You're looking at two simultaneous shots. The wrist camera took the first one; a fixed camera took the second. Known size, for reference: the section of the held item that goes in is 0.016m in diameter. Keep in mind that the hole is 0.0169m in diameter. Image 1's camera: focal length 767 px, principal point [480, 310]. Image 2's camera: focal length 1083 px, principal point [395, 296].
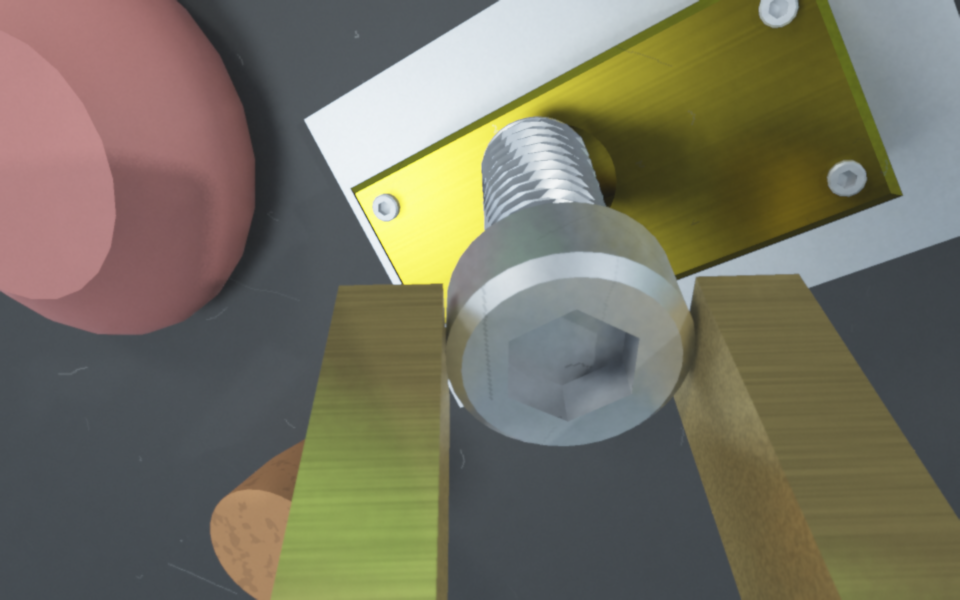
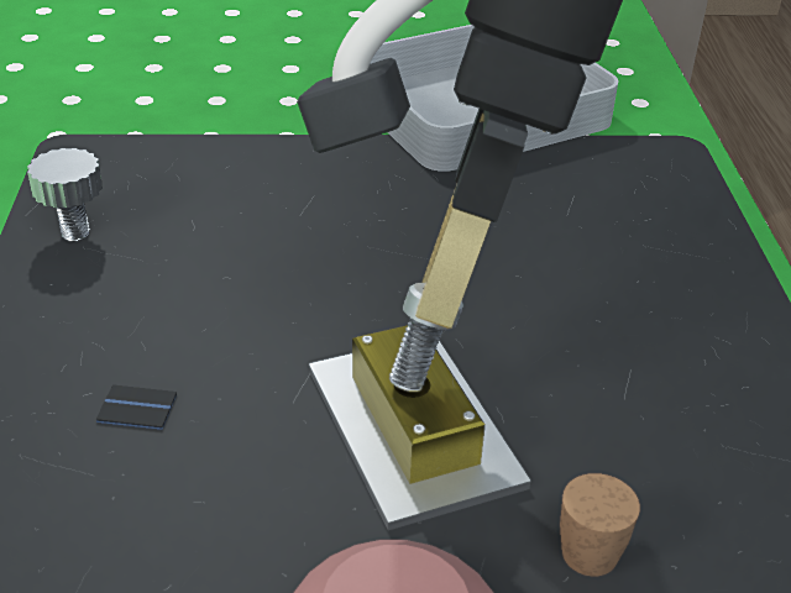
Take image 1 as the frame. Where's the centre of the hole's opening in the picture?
[559, 182]
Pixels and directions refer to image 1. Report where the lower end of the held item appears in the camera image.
[534, 165]
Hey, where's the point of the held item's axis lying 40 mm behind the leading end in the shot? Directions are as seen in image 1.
[566, 336]
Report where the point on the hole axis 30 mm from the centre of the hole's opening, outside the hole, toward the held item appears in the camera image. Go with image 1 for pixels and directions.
[500, 237]
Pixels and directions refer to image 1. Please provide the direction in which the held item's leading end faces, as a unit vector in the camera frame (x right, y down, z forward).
[-0.02, -0.59, 0.81]
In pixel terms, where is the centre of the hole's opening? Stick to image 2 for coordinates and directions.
[412, 384]
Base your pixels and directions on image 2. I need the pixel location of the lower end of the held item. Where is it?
[405, 383]
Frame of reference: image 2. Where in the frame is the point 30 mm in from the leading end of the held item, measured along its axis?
[426, 324]
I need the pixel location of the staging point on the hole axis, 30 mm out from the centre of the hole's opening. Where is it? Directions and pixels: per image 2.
[414, 333]
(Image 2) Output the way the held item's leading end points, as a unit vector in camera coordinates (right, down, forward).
[-0.31, 0.90, 0.32]
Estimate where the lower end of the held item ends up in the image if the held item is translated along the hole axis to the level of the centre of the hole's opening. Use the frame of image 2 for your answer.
[405, 388]
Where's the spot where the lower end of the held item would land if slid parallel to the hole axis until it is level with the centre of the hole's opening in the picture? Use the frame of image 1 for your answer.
[539, 161]
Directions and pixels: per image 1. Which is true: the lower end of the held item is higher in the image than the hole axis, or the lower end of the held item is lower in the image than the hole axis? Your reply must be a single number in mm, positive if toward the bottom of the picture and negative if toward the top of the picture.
-2.8
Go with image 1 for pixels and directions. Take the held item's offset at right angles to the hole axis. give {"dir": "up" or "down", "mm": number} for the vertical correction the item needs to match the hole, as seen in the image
{"dir": "down", "mm": 2.8}
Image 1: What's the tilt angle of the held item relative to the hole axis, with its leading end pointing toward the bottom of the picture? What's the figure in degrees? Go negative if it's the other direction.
-14
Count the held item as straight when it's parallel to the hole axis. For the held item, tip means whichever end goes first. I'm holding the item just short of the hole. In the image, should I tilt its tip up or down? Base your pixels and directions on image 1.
Down
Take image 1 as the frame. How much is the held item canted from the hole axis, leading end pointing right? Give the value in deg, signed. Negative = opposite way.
-19
